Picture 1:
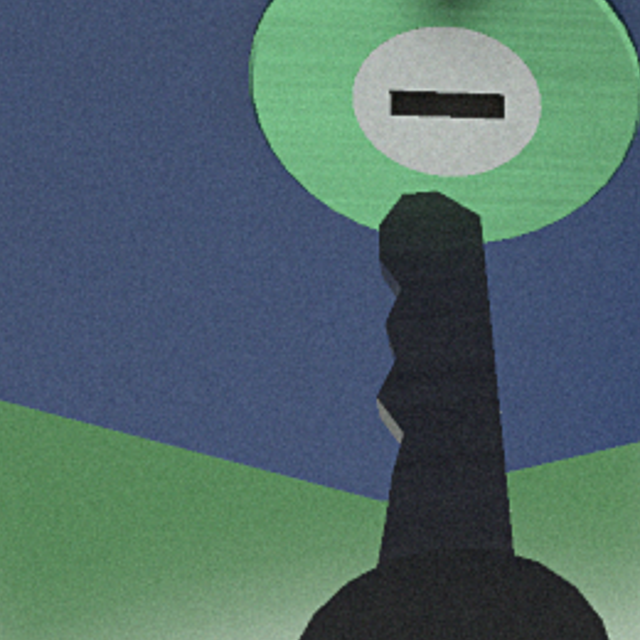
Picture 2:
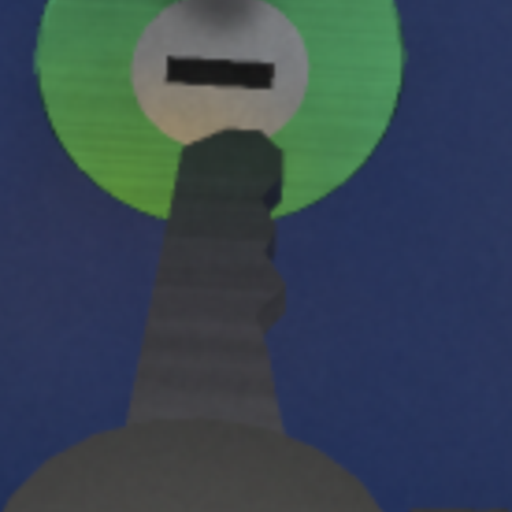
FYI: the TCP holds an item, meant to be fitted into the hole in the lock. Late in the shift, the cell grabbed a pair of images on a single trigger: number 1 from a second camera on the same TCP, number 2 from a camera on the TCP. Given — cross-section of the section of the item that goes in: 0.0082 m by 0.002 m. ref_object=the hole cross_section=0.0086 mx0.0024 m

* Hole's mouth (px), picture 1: (447, 104)
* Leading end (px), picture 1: (421, 202)
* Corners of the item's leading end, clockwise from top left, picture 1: (402, 193), (437, 190), (440, 211), (405, 214)
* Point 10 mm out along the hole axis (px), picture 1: (441, 192)
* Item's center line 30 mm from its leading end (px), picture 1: (443, 545)
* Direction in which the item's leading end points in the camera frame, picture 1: [-0.12, -0.76, 0.64]
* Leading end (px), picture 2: (242, 141)
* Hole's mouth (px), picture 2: (220, 72)
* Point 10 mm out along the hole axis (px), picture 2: (223, 133)
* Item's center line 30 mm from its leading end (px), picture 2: (210, 424)
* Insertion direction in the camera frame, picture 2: [0.01, -0.40, 0.92]
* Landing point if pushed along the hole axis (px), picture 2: (236, 73)
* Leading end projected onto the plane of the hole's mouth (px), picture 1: (429, 104)
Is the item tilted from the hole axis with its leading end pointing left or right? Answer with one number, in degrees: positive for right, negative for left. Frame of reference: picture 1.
-5.6
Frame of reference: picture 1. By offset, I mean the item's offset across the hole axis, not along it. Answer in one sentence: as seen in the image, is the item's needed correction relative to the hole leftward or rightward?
Its needed correction is rightward.
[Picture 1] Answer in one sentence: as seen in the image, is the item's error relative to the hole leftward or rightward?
Its error is leftward.
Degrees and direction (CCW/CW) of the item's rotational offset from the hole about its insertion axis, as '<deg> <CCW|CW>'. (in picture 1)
4.4 CCW
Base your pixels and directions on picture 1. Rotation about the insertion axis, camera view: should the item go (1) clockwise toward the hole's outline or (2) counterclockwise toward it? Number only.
1
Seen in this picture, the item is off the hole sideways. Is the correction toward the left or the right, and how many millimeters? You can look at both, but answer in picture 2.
Toward the left, 1 mm
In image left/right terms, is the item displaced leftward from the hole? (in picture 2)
No
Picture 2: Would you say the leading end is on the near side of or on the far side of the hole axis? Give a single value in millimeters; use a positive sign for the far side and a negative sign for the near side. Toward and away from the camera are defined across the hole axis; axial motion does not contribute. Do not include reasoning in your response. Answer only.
0
